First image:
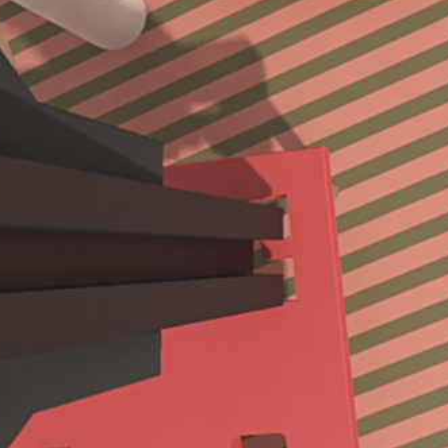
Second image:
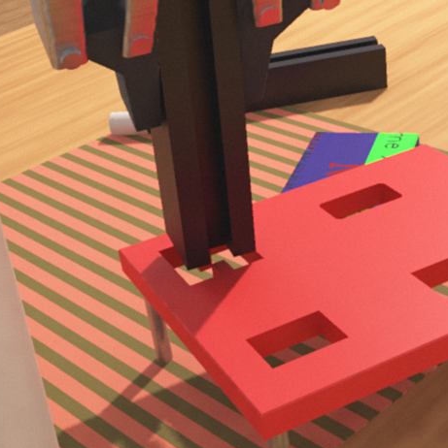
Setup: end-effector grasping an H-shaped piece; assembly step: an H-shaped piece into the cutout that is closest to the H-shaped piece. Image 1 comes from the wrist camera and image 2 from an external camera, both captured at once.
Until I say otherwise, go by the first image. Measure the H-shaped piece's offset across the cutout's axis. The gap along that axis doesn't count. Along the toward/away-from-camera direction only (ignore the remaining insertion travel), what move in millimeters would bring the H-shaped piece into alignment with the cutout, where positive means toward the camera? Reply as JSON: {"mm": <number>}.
{"mm": -0.8}
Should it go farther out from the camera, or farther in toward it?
Farther out from the camera, 0.8 mm.
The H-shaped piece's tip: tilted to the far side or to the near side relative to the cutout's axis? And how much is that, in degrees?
Near side, 7°
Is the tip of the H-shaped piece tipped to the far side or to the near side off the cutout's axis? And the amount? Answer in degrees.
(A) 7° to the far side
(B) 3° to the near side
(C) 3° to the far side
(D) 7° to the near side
D
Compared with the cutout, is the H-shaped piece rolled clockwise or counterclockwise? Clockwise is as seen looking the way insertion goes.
Clockwise
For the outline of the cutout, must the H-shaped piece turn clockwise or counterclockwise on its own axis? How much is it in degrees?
Counterclockwise, 6°
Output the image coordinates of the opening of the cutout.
(239, 252)
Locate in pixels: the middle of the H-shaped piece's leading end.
(238, 256)
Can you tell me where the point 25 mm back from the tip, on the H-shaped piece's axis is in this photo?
(178, 256)
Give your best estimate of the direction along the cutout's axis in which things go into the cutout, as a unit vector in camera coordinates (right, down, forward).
[0.14, 0.01, 0.99]
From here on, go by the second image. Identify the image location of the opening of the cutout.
(210, 254)
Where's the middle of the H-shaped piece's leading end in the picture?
(210, 241)
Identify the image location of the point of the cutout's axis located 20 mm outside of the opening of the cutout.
(199, 190)
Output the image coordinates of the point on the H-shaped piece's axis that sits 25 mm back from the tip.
(201, 163)
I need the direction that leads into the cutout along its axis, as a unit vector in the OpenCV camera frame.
[0.11, 0.83, 0.54]
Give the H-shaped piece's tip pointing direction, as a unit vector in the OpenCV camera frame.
[0.06, 0.77, 0.63]
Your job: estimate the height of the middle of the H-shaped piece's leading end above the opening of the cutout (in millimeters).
3.6 mm
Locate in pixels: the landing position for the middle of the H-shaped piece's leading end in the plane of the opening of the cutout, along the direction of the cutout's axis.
(212, 252)
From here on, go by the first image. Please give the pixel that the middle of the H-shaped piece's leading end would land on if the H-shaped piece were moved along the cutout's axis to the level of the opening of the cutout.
(243, 256)
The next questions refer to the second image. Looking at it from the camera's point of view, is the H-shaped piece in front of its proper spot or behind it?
behind
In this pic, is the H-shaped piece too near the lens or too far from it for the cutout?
Too far
